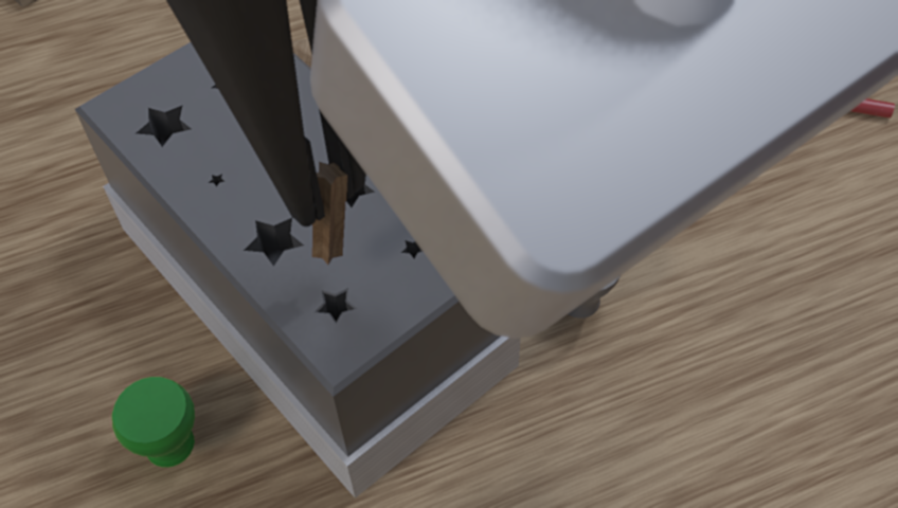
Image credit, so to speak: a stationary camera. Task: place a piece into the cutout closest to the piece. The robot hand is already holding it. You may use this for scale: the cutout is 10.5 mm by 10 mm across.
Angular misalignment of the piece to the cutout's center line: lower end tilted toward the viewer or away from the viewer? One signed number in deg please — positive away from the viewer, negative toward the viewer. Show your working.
Lower end at (327, 252)
30 mm back along its center line: (329, 179)
If it were straight, that would be at (313, 186)
The difference has a component of 4.0 px away from the viewer
At about 3.17 px/mm, that's 4.0 / 3.17 = 1.3 mm
Its rear end leans asin(1.3 / 30) = 2° that way, so its lower end points toward the viewer
=> -2

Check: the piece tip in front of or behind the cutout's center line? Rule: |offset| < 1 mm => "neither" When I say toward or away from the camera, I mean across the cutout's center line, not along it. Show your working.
Lower end at (327, 252), cutout at (335, 304)
Gap along the axis ≈ 14.2 mm
Pushed straight in, it lands at (332, 280)
Its miss has a component of 24.3 px away from the viewer
Scale that way ≈ 3.01 px/mm
Offset = 24.3 / 3.01 = 8.1 mm
=> behind

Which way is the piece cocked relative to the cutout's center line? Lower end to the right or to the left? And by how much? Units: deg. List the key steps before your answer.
Lower end at (327, 252)
30 mm back along its center line: (329, 179)
If it were straight, that would be at (313, 186)
The difference has a component of 17.4 px to the right
At about 4.03 px/mm, that's 17.4 / 4.03 = 4.3 mm
Its rear end leans asin(4.3 / 30) = 8° that way, so its lower end points to the left
=> 8° left

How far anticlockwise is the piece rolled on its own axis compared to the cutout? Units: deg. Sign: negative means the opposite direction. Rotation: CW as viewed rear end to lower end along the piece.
3
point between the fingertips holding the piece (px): (329, 201)
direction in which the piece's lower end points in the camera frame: [-0.12, 0.61, 0.79]
